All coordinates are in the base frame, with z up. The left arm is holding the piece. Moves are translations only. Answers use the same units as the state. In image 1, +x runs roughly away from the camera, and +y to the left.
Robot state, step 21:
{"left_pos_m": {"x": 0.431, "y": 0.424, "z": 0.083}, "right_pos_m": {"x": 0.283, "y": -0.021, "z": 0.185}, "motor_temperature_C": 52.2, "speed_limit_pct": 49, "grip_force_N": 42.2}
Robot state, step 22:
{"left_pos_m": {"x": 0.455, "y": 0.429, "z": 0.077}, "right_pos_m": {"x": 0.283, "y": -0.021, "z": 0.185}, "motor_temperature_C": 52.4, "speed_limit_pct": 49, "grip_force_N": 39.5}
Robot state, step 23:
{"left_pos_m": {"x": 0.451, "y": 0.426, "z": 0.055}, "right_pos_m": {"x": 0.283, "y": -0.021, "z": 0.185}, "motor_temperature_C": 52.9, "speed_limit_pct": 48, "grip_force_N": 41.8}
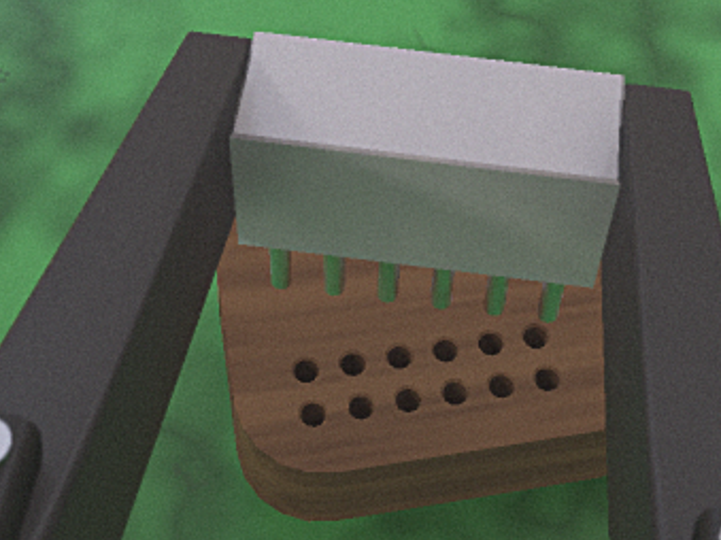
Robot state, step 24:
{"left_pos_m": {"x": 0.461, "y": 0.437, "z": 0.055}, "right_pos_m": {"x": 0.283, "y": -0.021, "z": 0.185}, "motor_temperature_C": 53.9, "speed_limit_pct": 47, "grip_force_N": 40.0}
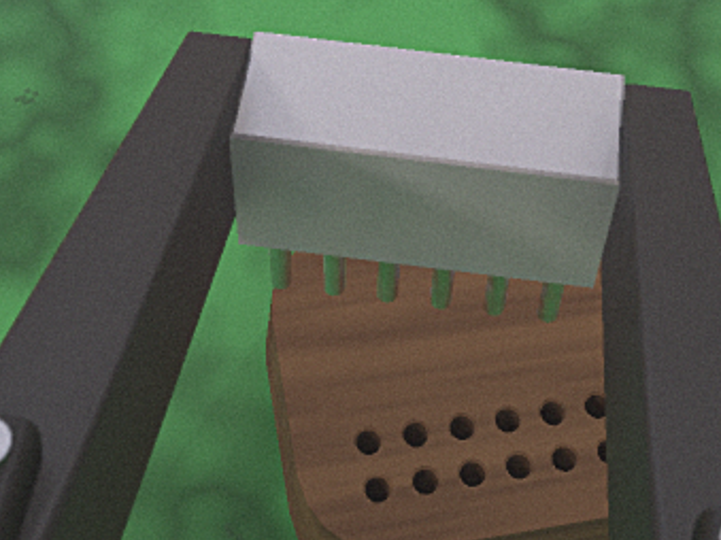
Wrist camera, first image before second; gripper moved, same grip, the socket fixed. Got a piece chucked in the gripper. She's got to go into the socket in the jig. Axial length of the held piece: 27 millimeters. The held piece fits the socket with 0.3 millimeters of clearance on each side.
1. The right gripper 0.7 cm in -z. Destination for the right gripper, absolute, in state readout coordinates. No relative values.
{"x": 0.283, "y": -0.021, "z": 0.178}
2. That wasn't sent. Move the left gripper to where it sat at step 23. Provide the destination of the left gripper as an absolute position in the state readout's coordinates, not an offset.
{"x": 0.451, "y": 0.426, "z": 0.055}
